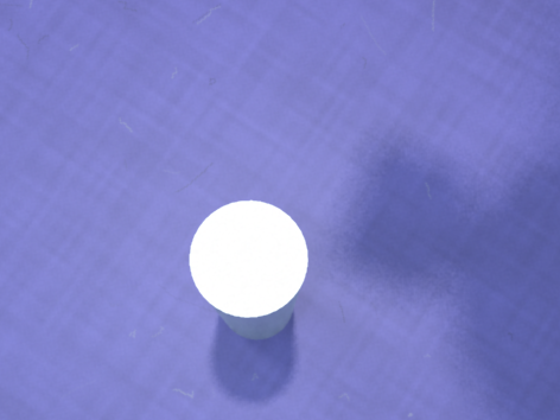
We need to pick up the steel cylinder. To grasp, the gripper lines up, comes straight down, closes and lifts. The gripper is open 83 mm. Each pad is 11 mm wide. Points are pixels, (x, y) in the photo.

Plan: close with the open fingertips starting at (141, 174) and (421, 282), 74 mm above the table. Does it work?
No
